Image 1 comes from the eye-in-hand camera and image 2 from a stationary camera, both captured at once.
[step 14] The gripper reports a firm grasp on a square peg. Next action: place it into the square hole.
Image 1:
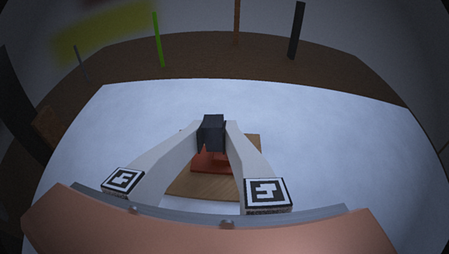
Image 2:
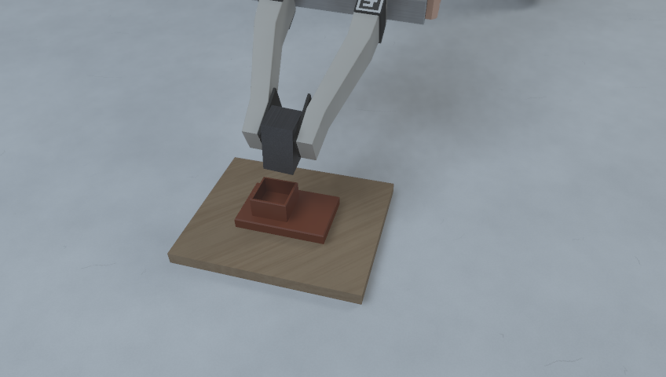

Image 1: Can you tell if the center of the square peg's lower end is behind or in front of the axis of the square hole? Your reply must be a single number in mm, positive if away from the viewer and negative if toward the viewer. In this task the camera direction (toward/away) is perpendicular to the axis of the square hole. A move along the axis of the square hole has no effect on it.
-5.0

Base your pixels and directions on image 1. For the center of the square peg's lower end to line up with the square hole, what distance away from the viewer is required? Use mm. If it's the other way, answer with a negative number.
5.0

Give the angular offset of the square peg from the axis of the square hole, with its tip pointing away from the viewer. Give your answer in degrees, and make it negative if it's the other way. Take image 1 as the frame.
-4

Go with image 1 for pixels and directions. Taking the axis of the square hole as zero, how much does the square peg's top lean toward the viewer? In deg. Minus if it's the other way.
-4

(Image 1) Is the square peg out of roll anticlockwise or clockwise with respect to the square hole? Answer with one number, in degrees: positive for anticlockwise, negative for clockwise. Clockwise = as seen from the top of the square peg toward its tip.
1

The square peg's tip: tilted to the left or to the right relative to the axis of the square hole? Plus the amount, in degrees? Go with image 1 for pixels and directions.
Right, 4°

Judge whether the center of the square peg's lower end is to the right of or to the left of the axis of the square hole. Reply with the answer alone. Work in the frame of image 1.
Left

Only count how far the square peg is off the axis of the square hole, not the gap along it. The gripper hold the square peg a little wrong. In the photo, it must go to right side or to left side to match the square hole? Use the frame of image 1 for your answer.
Right side

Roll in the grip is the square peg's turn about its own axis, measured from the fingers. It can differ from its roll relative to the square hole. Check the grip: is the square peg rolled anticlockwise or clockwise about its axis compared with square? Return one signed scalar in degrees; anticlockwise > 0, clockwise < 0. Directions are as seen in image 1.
0

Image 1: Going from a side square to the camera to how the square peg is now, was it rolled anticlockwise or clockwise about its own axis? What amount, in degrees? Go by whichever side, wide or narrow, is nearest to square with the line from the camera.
Clockwise, 11°
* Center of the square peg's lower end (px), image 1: (216, 145)
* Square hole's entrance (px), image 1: (221, 151)
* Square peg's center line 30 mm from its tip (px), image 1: (213, 123)
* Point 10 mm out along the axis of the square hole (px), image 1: (221, 146)
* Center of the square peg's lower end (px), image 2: (283, 161)
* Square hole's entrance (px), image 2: (274, 190)
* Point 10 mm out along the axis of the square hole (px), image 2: (272, 178)
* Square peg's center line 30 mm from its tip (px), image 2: (282, 122)
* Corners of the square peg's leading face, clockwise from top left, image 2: (273, 149), (302, 155), (293, 175), (263, 168)
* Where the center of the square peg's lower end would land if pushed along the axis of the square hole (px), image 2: (285, 186)
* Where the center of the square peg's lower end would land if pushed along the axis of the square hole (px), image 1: (216, 155)

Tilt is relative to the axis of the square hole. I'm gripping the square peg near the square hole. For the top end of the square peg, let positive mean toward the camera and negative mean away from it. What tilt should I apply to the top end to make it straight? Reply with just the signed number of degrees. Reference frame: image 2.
-6
